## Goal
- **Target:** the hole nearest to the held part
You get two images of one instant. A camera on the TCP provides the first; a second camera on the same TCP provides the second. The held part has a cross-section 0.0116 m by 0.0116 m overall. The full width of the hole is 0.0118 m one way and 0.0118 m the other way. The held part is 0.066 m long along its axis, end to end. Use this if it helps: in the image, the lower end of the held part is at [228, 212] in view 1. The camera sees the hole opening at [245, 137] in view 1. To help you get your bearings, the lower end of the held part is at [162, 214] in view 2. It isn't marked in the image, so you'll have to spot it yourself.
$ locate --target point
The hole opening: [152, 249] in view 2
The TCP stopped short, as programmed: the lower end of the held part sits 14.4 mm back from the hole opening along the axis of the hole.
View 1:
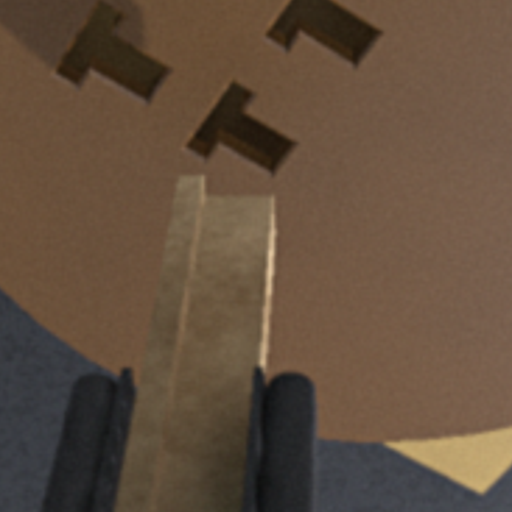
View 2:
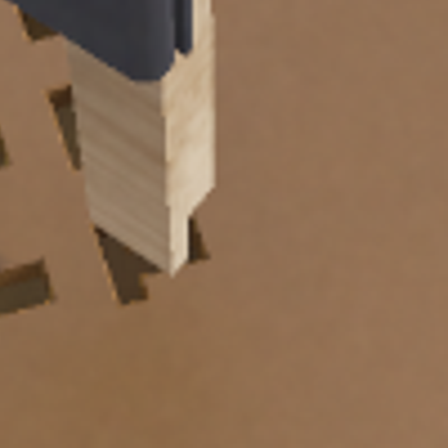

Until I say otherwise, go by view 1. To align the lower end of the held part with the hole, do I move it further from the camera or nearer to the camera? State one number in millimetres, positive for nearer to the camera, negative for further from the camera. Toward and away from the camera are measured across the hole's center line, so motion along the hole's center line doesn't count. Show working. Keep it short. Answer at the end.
View 1: tip at [228, 212], hole at [245, 137]
View 2: tip at [162, 214], hole at [152, 249]
Let g be the gap along the axis, d the offset away from view 1's camera, and s the offset to the right in view 1
s ≈ -1.9 mm
In view 1 it looks 9.5 mm out along the axis: 0.48 g + 0.88 d + 0.01 s = 9.5
In view 2 it looks 4.0 mm out along the axis: 0.48 g - 0.57 d + 0.66 s = 4.0
Solving: g = 14.4 mm, d = 2.9 mm
=> 2.9

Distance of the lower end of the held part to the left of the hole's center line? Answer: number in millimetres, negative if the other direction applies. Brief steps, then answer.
Tip at [228, 212], hole at [245, 137]
Gap along the axis ≈ 14.4 mm
Pushed straight in, it lands at [230, 156]
Its miss has a component of 14.2 px to the left
Scale that way ≈ 7.51 px/mm
Offset = 14.2 / 7.51 = 1.9 mm
=> 1.9

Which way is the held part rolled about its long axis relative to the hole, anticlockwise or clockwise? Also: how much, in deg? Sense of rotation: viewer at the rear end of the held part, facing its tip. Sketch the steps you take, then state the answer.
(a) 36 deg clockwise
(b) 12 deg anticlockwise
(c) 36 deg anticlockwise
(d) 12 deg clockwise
Across its tip, its midline runs from [187, 212] to [269, 212]
Matched to the hole, that would run from [193, 192] to [262, 232]
So it's rolled about 36° anticlockwise
=> c

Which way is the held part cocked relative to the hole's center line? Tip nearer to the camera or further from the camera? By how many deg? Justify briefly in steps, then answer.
If it were straight, the held part would be seen about 31° from end-on
It's seen about 30° from end-on
Its rear end leans 31 - 30 = 1° nearer to the camera, so its tip points further from the camera
=> 1 deg further

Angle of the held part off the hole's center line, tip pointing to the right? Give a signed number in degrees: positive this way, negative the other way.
2

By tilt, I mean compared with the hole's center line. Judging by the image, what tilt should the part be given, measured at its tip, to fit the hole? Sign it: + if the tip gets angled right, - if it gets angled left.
-2°
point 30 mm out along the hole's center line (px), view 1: [242, 260]
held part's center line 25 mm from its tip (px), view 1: [214, 323]
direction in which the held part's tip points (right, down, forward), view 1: [-0.01, -0.57, 0.82]
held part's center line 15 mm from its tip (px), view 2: [158, 142]
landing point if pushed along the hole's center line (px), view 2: [160, 274]
